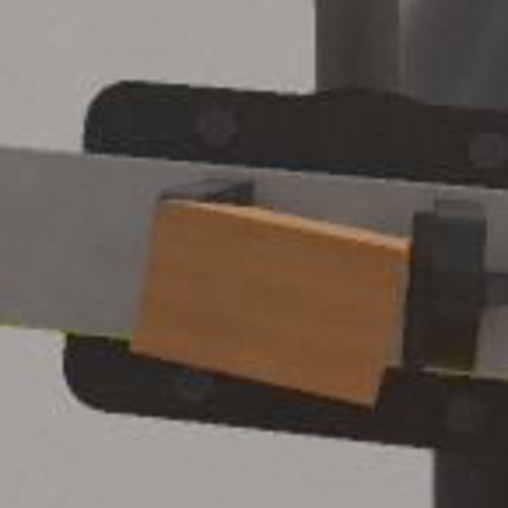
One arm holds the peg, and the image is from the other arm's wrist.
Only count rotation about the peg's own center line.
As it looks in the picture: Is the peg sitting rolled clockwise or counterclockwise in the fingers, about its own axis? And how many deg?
clockwise, 6.6°

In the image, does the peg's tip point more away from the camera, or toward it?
toward

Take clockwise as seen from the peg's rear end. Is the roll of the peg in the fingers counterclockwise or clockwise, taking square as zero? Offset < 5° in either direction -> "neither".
counterclockwise
